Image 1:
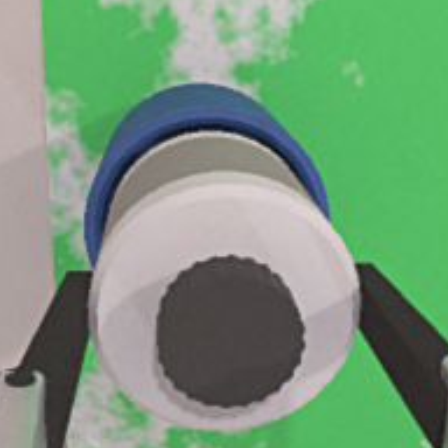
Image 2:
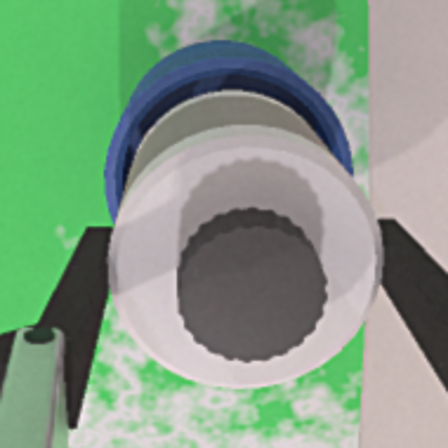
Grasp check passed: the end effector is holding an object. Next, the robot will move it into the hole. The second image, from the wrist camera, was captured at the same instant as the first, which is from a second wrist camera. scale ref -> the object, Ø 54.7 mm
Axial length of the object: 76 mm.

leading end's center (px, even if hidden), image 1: [208, 227]
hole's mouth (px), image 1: [208, 229]
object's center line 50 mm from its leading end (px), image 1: [221, 293]
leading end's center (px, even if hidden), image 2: [230, 188]
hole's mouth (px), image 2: [229, 181]
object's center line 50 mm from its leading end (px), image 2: [242, 249]
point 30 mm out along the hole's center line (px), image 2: [236, 213]
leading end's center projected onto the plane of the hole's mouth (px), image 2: [229, 186]
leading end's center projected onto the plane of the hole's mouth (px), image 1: [208, 225]
